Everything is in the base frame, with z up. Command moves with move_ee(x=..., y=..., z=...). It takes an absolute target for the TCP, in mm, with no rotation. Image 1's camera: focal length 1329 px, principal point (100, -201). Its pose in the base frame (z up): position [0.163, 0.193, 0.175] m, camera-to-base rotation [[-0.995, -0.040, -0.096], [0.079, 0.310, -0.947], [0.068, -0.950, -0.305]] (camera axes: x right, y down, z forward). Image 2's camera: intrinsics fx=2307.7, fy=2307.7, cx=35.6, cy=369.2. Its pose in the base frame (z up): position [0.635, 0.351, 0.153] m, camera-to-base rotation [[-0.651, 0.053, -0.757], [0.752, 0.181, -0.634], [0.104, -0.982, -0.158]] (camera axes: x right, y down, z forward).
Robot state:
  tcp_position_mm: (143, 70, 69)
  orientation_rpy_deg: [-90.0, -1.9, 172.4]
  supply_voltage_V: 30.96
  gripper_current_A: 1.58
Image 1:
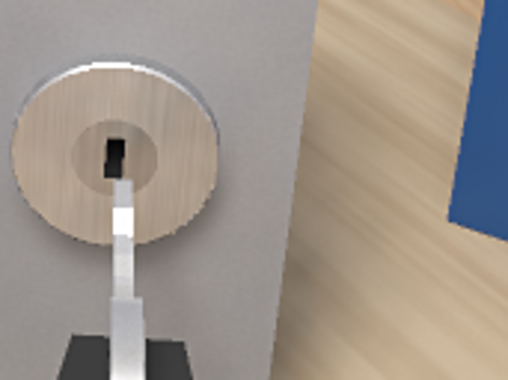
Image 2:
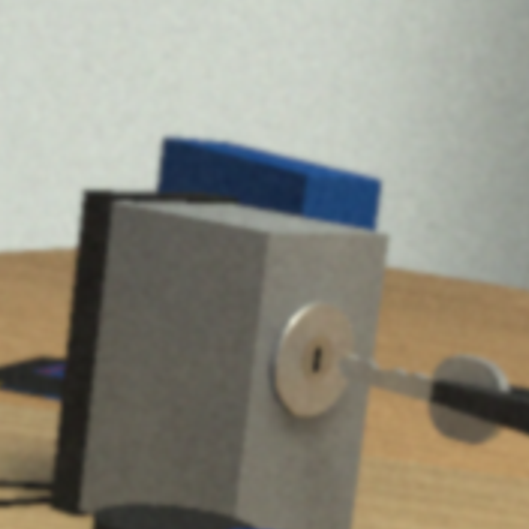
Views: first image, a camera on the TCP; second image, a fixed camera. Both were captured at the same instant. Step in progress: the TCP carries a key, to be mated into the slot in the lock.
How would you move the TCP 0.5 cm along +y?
move_ee(x=143, y=75, z=69)
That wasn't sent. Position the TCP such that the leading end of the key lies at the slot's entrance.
move_ee(x=143, y=63, z=69)
